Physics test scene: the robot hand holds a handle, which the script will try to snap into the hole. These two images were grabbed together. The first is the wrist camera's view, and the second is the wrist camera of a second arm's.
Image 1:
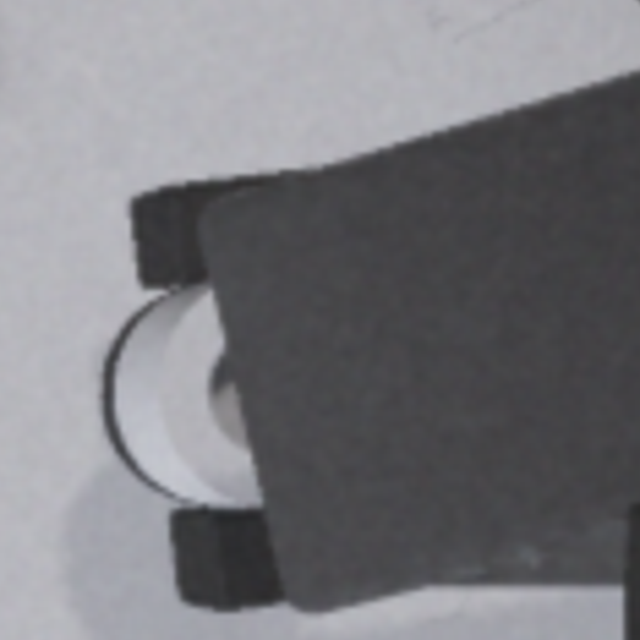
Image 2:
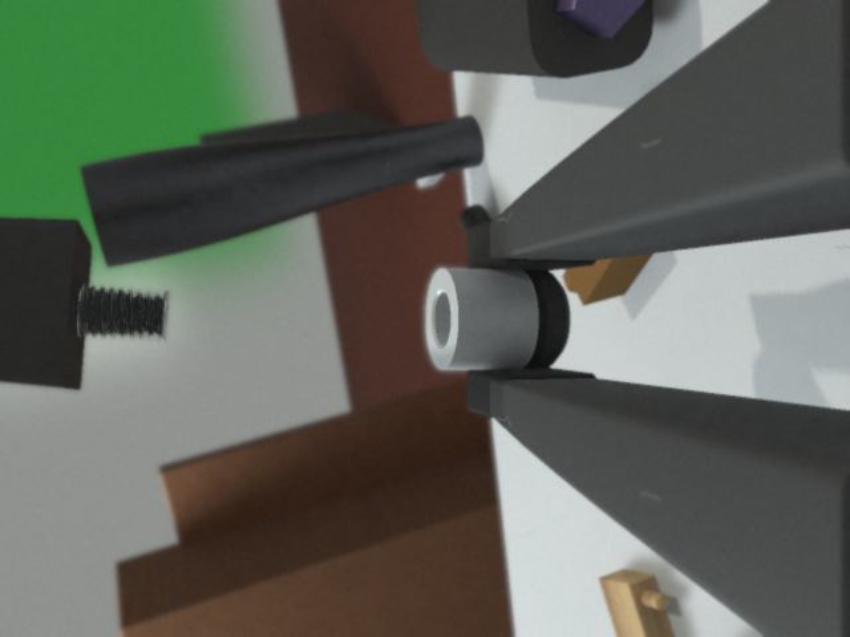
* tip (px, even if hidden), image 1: [384, 382]
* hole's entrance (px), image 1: [273, 389]
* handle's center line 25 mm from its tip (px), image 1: [482, 352]
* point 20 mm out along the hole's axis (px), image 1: [341, 385]
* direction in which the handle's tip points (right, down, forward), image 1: [-0.27, 0.12, 0.95]
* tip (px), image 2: [167, 316]
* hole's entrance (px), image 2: [440, 319]
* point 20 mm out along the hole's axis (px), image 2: [340, 318]
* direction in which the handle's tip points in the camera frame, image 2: [0.96, 0.07, 0.26]
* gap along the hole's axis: 51.2 mm
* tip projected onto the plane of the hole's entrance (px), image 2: [431, 316]
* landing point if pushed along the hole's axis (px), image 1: [203, 394]
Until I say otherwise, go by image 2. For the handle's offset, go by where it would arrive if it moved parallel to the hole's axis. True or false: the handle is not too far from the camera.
False
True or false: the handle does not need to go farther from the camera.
True
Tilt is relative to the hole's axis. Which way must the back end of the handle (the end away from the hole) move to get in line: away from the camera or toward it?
Toward it
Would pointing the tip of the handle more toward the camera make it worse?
Yes
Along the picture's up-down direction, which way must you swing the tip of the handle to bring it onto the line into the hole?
Upward
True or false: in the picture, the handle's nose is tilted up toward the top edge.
False
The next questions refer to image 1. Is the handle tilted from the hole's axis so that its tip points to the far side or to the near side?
far side
